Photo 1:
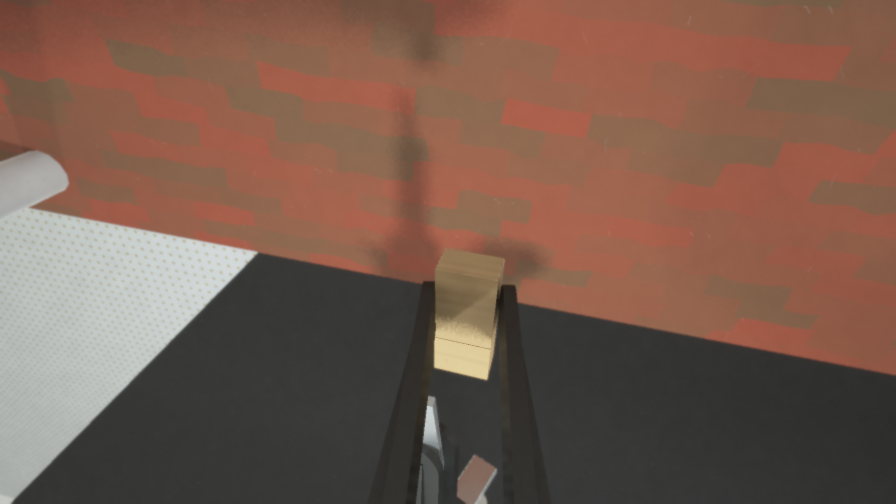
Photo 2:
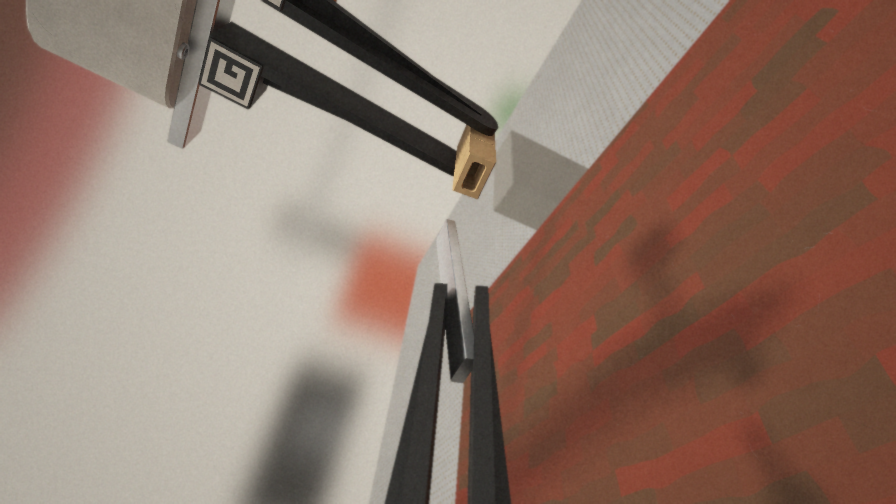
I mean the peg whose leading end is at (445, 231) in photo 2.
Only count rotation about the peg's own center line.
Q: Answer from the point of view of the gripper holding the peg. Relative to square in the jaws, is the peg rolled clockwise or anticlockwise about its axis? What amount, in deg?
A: Clockwise, 20.3 degrees

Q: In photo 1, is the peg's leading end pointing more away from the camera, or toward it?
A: Toward
